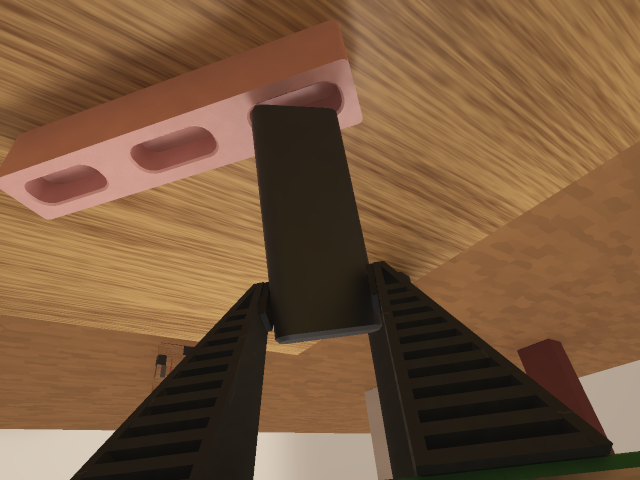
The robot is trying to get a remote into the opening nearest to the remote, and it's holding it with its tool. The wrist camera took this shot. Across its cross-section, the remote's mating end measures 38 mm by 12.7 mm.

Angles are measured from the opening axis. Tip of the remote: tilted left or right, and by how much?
Left by 3°
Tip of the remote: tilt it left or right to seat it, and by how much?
Right by 3°
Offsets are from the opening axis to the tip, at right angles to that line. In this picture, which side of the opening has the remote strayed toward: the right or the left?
It has strayed toward the left.
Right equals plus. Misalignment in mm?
-0.7 mm
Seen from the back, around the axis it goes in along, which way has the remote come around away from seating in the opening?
Clockwise
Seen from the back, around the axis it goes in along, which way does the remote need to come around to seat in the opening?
Counterclockwise
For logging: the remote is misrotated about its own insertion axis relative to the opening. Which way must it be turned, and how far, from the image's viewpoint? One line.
counterclockwise 30 degrees
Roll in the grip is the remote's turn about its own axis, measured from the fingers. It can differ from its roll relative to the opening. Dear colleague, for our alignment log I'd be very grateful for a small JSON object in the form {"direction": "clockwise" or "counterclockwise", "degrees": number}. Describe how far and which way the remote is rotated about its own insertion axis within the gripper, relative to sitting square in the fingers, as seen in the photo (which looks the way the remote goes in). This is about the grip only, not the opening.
{"direction": "clockwise", "degrees": 24}
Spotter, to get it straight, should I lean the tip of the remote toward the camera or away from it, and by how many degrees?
Away from the camera, 14°
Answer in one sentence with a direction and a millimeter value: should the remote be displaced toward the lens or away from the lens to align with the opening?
It should be displaced 2.2 mm away from the lens.
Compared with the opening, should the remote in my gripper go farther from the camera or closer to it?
It should go farther from the camera.
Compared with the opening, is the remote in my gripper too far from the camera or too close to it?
It's too close to the camera.
